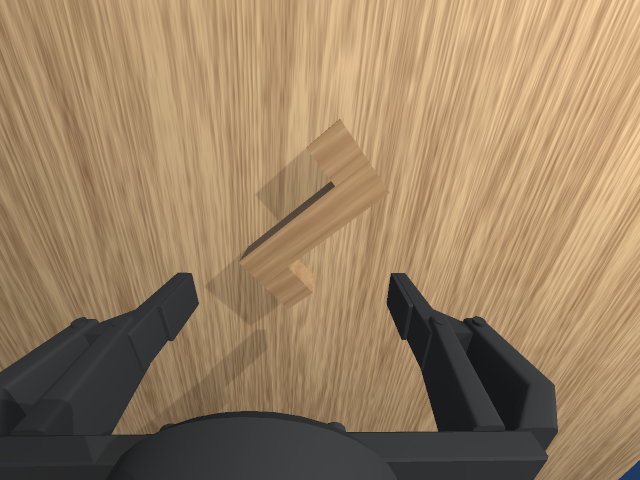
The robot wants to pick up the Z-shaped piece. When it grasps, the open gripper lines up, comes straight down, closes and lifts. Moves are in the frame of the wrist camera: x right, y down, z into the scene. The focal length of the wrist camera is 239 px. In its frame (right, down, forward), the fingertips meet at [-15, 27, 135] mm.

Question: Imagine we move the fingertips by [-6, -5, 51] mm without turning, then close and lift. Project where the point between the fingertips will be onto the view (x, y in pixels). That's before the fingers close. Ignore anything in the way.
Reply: [292, 269]

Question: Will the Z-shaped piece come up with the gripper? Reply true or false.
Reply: true

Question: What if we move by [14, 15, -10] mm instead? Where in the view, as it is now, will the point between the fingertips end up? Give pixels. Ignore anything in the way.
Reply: [318, 321]

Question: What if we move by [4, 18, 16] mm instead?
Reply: [301, 311]

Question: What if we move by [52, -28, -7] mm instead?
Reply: [388, 238]

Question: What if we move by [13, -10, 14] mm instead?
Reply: [315, 268]
